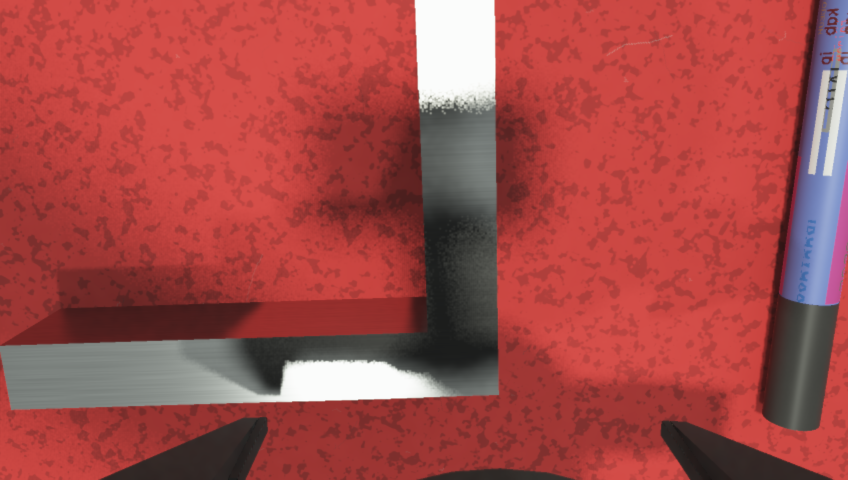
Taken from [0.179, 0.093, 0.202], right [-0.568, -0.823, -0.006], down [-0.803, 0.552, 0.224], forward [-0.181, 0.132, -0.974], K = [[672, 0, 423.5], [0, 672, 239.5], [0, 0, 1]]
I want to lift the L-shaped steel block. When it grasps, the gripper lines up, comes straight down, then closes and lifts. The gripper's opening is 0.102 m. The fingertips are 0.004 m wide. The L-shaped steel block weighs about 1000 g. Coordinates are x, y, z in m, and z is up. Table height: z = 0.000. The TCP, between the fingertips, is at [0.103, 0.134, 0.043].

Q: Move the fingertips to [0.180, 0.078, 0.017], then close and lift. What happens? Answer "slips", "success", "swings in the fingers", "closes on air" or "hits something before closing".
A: swings in the fingers
